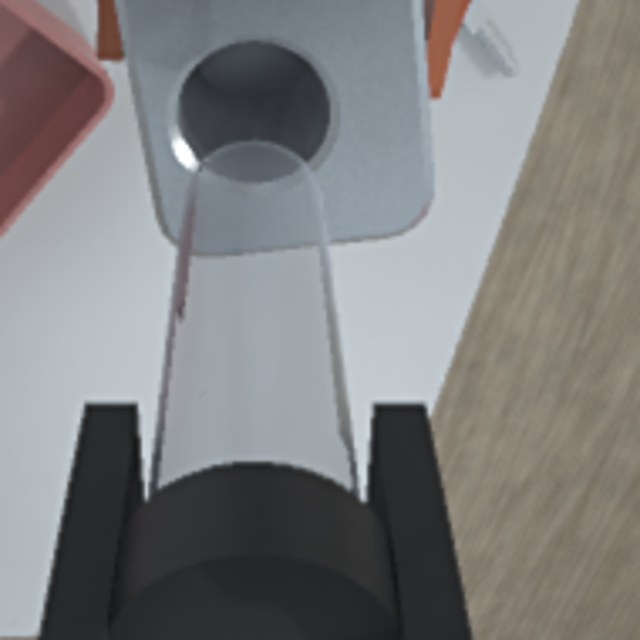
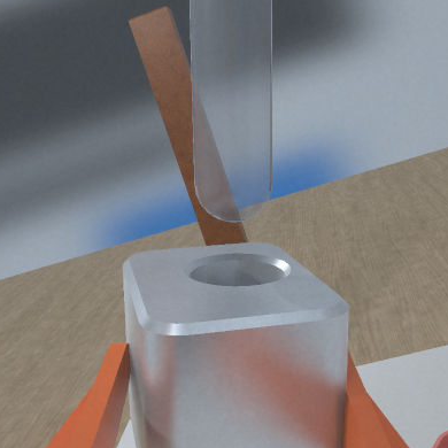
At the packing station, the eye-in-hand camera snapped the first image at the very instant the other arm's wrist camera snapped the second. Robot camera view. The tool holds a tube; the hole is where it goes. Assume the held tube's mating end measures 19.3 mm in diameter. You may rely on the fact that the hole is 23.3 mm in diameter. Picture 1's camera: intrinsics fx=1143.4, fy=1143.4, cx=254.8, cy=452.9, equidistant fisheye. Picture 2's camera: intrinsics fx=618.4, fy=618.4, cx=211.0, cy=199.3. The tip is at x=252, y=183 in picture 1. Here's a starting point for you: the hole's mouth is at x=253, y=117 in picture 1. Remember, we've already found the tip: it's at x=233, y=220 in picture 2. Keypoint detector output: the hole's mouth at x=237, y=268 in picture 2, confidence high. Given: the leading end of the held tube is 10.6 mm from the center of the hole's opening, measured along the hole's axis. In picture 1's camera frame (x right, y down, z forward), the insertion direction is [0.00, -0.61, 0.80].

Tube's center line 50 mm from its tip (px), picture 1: x=253, y=370
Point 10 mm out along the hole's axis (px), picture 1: x=253, y=141
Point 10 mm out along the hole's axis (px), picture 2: x=236, y=228
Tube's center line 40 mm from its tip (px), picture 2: x=231, y=56
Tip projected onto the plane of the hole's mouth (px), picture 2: x=234, y=261
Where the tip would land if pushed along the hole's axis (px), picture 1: x=252, y=155
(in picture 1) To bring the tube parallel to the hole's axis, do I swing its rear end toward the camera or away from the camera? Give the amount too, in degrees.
0°
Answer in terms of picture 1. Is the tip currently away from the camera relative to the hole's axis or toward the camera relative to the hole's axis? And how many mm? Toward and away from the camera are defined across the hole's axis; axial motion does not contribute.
Away, 6 mm
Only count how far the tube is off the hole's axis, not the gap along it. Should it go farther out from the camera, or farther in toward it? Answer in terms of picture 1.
Farther in toward the camera, 6 mm.
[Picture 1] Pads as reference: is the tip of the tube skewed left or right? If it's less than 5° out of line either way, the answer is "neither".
neither
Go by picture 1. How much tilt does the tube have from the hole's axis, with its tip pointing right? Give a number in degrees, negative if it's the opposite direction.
0
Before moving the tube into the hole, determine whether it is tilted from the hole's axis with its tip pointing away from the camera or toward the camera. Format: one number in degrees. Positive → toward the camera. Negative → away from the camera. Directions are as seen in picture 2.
0
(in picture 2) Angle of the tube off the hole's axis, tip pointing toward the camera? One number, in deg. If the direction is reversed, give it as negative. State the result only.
0
